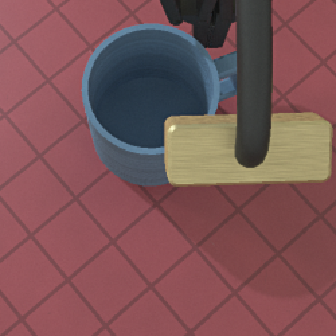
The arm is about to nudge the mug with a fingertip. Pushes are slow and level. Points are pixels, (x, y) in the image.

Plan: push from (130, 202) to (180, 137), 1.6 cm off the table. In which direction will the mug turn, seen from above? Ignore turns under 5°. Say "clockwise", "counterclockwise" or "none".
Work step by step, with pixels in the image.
In the image, it goes mostly up.
The center of mass is at (159, 109). Projected to the push's height, it's at (158, 119).
The push's line passes right of the center of mass.
Pushing up, right of the center of mass, turns it counterclockwise.
Answer: counterclockwise
